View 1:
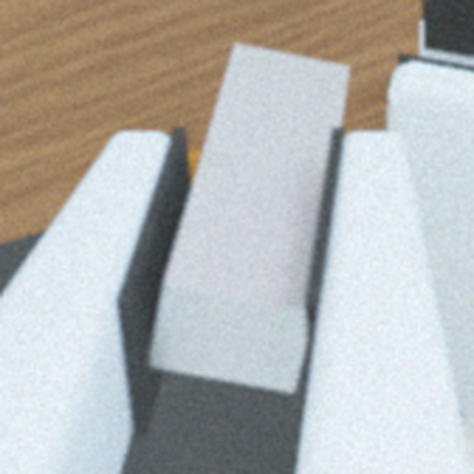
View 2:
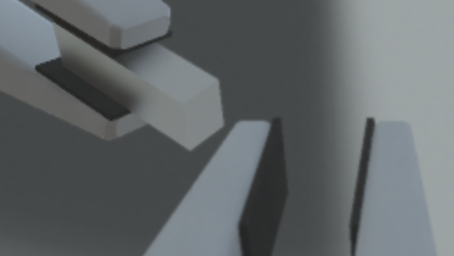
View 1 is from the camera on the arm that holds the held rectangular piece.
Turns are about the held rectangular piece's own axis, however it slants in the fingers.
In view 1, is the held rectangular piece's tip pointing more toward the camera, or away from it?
away
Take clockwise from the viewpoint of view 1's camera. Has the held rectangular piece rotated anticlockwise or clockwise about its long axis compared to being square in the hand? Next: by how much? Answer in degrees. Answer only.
clockwise, 13°
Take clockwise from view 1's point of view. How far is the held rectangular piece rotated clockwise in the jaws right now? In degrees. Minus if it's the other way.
13
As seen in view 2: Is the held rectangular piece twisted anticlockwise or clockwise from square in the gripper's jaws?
anticlockwise
